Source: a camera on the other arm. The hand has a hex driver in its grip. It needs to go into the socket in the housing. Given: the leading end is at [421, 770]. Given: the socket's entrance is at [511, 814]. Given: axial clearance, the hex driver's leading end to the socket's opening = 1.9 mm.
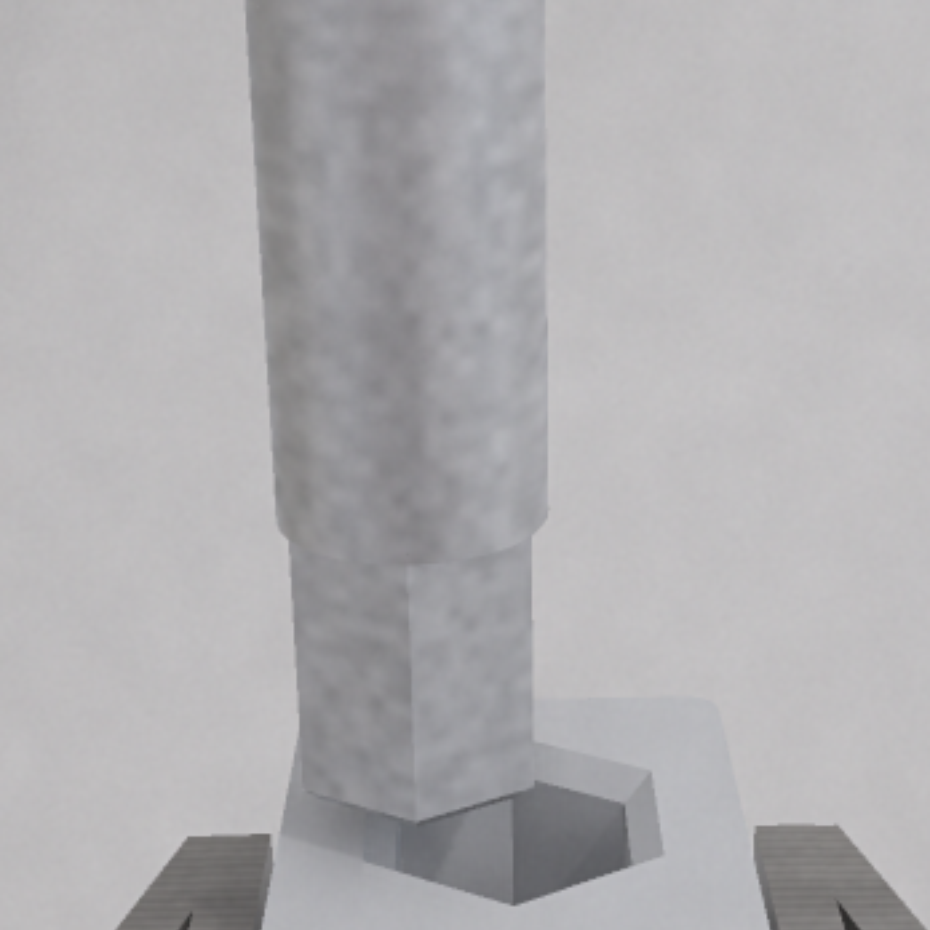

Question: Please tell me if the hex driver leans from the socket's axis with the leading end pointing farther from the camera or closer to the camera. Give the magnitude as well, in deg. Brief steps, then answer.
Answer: If it were straight, the hex driver would be seen about 61° from end-on
It's seen about 61° from end-on
Its back end leans 61 - 61 = 0°
Answer: 0 degrees
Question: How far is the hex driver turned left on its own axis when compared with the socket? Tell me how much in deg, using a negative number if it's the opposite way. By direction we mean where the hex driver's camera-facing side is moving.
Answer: 0
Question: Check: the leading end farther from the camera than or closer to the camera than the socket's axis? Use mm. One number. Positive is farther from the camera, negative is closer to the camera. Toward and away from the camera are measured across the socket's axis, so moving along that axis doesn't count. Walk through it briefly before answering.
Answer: Leading end at [421, 770], socket at [511, 814]
Gap along the axis ≈ 1.9 mm
Pushed straight in, it lands at [422, 815]
Its miss has a component of 1.8 px farther from the camera
Scale that way ≈ 13.88 px/mm
Offset = 1.8 / 13.88 = 0.1 mm
Answer: 0.1
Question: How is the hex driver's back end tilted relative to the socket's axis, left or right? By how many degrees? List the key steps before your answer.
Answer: Leading end at [421, 770]
20 mm back along its center line: [402, 225]
If it were straight, that would be at [400, 226]
The difference has a component of 2.7 px right
At about 30.84 px/mm, that's 2.7 / 30.84 = 0.1 mm
Its back end leans asin(0.1 / 20) = 0° that way
Answer: 0 degrees
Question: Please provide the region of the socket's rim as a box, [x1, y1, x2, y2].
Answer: [393, 753, 631, 882]
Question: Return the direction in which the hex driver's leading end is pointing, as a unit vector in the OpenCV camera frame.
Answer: [0.02, 0.93, 0.37]
